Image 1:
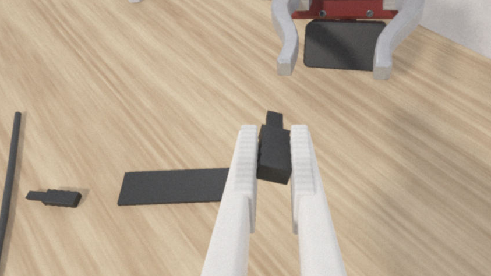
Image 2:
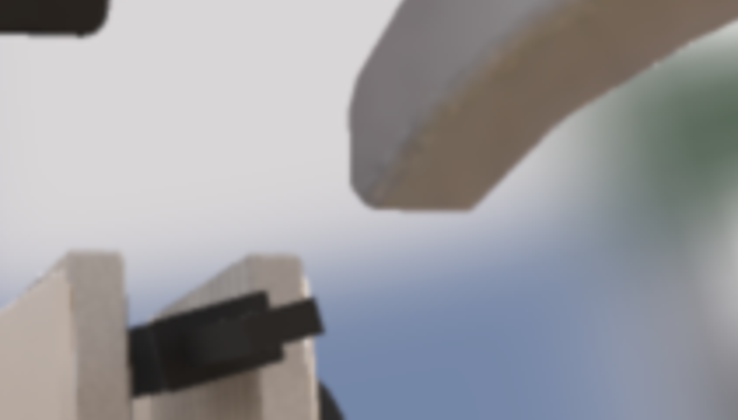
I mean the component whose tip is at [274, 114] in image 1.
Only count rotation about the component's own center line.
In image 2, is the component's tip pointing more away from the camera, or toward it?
Toward
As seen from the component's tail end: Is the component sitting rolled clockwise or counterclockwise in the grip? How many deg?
15 degrees clockwise
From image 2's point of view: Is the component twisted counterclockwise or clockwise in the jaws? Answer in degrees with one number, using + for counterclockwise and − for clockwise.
+15
